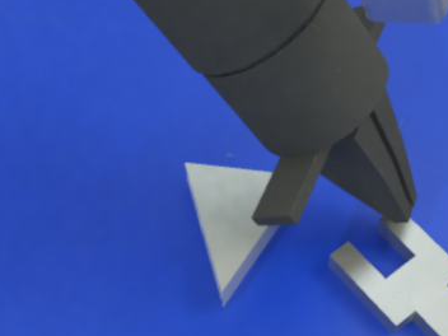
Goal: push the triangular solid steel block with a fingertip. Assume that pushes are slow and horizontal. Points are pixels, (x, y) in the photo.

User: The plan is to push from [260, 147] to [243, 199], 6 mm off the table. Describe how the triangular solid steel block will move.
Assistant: It slides along with almost no turn.

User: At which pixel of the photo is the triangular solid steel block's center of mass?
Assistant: [237, 216]

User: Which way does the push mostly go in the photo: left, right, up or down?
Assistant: down
